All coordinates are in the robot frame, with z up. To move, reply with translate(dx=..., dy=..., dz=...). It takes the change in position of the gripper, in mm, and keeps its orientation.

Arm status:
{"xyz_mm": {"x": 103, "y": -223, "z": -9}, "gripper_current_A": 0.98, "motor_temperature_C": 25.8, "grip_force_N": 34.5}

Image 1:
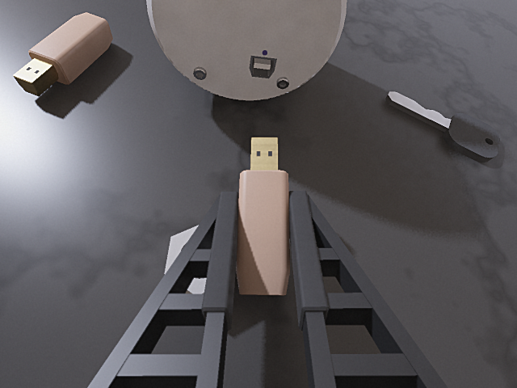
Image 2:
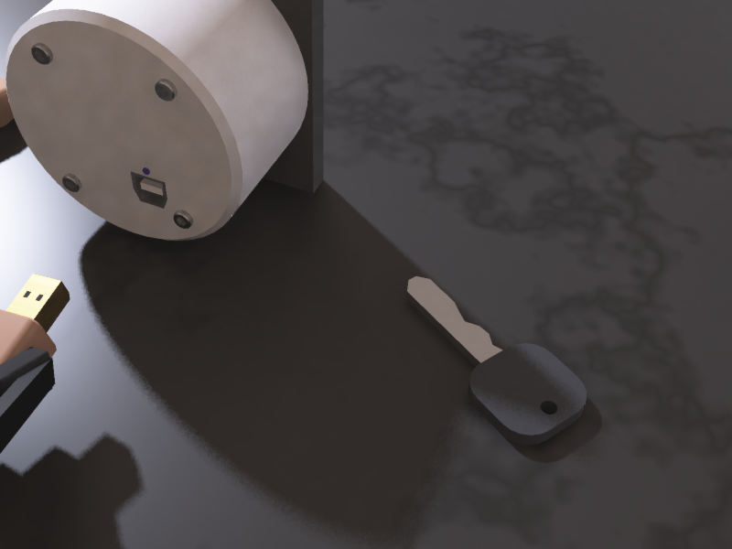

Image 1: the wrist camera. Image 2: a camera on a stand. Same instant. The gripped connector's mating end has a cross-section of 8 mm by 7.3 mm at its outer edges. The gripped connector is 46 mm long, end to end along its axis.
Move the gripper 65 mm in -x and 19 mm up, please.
translate(dx=-65, dy=0, dz=19)
